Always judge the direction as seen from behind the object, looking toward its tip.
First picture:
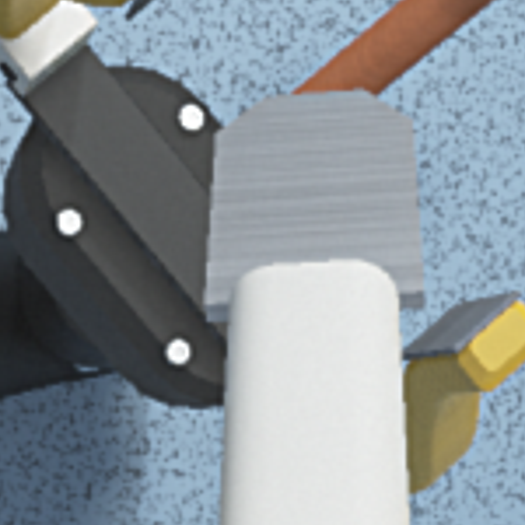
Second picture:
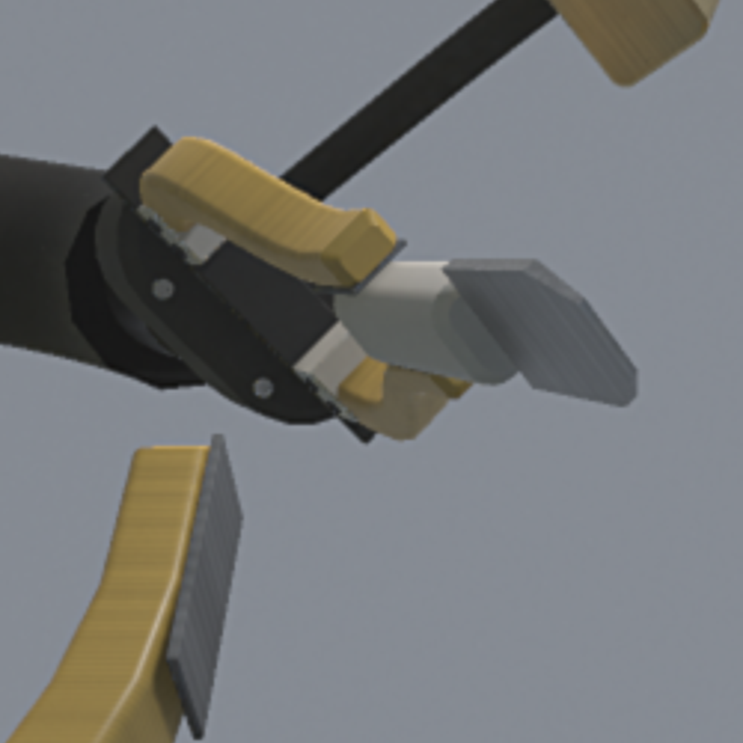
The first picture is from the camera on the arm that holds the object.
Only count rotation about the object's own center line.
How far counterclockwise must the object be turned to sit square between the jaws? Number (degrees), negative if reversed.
-4
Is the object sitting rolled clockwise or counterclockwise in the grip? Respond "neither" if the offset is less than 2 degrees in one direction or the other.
Counterclockwise
